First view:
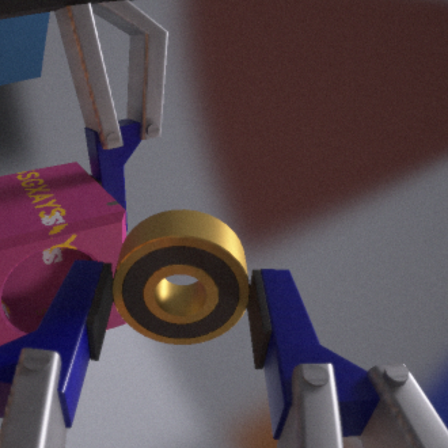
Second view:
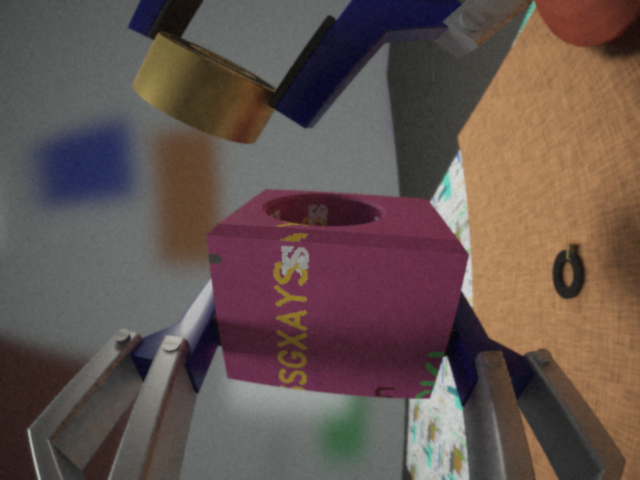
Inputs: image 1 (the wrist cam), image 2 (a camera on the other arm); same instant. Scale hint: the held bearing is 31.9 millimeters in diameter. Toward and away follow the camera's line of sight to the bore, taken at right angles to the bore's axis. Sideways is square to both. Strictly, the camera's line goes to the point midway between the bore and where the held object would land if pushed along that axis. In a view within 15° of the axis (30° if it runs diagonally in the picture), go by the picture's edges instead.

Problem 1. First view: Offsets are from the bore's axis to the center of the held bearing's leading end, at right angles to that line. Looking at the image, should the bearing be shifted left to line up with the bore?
Yes
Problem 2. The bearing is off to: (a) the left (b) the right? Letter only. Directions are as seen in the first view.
b
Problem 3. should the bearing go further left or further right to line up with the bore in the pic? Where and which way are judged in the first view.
further left
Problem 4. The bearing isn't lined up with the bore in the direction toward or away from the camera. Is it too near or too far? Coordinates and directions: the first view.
Too near
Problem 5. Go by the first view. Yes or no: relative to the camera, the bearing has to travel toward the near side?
No
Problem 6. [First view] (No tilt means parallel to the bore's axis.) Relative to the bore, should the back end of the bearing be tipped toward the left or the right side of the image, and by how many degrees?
Toward the right side, 29 degrees
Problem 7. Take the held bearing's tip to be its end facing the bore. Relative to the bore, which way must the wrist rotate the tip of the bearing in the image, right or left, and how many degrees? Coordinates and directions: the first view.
Left, 29 degrees
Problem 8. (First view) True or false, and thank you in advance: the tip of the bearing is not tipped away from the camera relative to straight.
False
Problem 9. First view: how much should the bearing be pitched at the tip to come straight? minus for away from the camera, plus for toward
+15°
